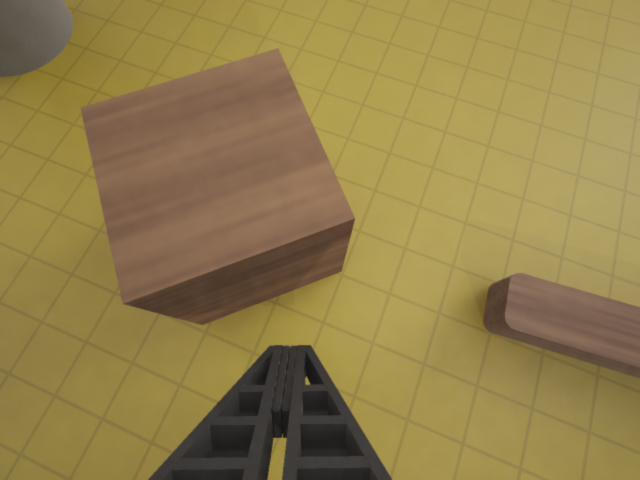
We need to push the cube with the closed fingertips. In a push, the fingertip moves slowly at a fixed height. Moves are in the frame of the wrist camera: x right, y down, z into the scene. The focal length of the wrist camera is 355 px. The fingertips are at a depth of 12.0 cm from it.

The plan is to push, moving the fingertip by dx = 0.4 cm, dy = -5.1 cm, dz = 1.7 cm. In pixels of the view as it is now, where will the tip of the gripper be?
(303, 211)

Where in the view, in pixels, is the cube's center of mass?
(235, 204)

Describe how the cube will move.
It slides, and turns counterclockwise by about 30° (seen from above).

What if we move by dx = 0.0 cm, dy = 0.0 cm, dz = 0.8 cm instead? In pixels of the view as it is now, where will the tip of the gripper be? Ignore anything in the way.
(292, 349)
